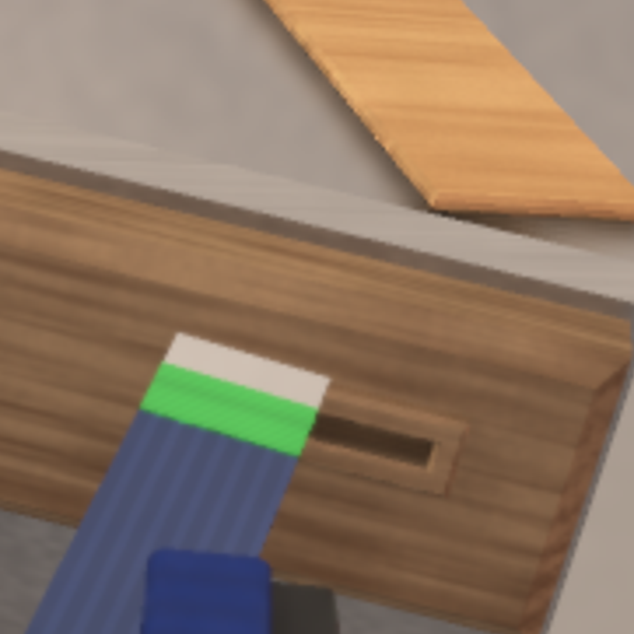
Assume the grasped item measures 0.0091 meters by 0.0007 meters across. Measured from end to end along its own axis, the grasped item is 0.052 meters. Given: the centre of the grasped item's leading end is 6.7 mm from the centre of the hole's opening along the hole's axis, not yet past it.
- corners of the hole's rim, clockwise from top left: (267, 404), (434, 445), (426, 470), (260, 429)
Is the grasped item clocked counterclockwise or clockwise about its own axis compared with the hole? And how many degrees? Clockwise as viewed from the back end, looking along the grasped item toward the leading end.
clockwise, 0.1°
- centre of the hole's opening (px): (346, 437)
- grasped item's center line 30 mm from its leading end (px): (137, 611)
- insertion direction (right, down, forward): [0.20, -0.45, 0.87]
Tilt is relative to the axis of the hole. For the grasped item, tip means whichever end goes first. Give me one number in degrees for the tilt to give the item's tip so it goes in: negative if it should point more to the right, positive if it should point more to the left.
+6.4°
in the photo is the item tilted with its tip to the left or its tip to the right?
right
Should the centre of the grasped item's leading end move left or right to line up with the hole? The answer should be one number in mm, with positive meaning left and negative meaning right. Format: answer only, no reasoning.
-6
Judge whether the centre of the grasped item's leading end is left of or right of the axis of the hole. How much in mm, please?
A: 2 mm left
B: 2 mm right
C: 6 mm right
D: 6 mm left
D
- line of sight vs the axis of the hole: 27.3°
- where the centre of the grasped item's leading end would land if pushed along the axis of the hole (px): (261, 311)
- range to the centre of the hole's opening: 20.6 cm
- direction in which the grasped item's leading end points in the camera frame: [0.30, -0.43, 0.85]
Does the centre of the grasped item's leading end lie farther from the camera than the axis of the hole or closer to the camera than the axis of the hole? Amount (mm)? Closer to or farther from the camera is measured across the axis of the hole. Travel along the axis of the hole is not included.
closer, 7 mm
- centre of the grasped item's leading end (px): (252, 360)
